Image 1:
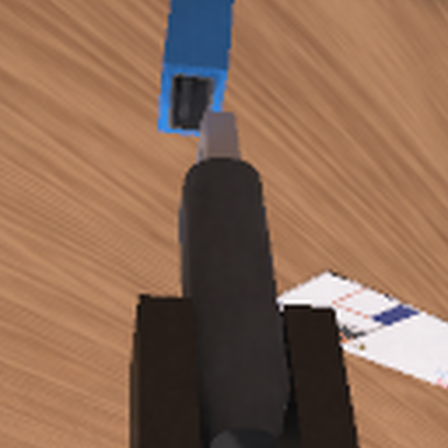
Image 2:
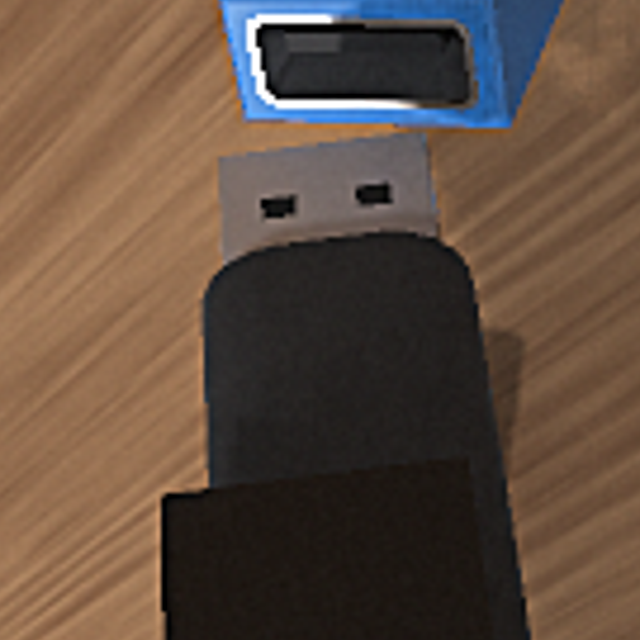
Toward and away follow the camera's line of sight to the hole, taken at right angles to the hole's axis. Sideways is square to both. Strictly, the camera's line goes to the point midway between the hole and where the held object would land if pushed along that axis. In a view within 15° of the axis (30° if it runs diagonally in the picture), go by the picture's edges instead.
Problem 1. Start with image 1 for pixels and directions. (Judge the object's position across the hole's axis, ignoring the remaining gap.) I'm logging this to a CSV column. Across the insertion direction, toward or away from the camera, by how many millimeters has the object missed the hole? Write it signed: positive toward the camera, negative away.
-1.3
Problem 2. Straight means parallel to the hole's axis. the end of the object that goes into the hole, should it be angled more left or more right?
right
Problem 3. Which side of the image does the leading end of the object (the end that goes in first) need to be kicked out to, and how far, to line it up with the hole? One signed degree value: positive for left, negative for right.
-5.8°
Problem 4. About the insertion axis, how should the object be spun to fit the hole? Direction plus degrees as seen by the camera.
CCW 2.6°
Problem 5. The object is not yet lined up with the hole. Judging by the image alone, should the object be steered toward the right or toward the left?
Toward the left
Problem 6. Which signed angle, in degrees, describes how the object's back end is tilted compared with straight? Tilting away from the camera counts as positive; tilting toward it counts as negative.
-19.2°
